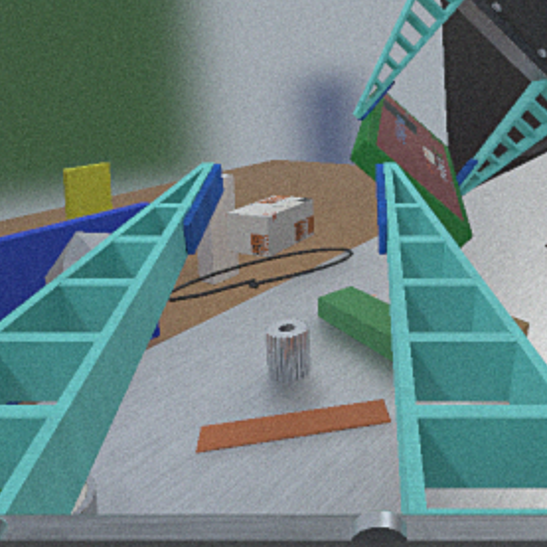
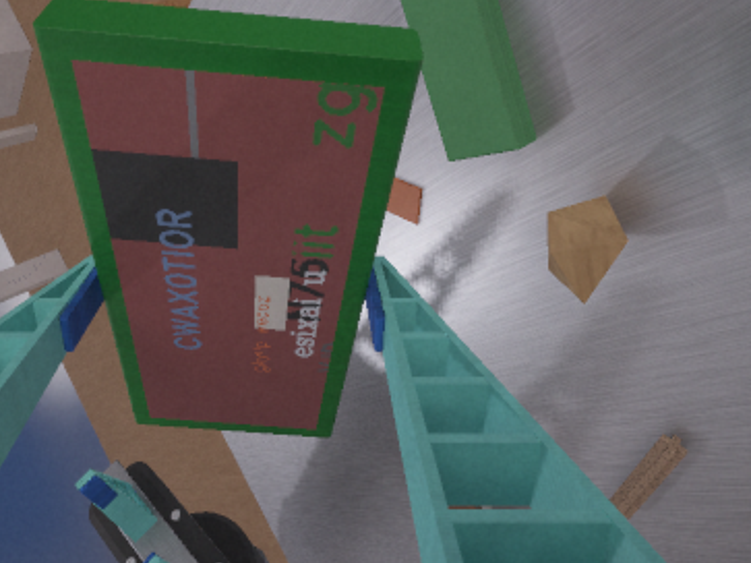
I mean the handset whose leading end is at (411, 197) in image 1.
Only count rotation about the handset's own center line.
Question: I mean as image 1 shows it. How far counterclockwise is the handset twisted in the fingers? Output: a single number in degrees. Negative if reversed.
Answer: 2
